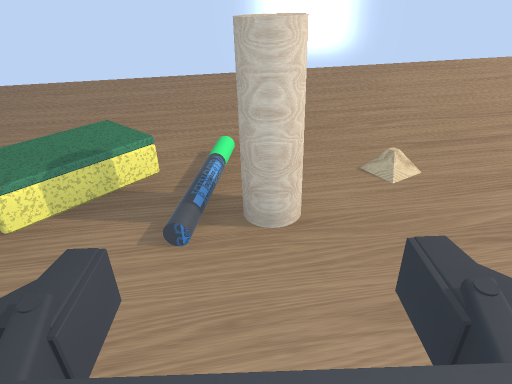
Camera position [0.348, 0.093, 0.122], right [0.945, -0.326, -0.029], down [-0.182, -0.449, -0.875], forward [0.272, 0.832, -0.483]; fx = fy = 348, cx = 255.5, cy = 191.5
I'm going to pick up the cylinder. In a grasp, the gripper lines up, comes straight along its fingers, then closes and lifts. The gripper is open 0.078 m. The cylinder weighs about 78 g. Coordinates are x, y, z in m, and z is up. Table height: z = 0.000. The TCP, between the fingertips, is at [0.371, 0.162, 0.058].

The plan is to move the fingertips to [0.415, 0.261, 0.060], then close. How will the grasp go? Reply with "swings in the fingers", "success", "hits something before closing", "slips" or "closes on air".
slips

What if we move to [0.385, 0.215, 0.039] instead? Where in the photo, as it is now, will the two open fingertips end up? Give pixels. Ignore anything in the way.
[159, 221] and [338, 215]

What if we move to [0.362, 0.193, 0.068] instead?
[80, 197] and [320, 189]
